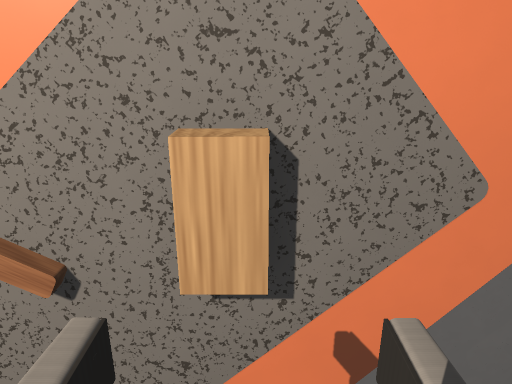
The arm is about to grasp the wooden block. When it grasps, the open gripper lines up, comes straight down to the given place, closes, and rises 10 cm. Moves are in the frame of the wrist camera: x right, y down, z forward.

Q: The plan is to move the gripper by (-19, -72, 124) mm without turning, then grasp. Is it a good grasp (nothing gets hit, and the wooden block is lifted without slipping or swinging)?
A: Yes

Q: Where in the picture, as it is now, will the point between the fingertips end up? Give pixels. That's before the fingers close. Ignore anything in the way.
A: (220, 146)

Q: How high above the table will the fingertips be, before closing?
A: 13 mm
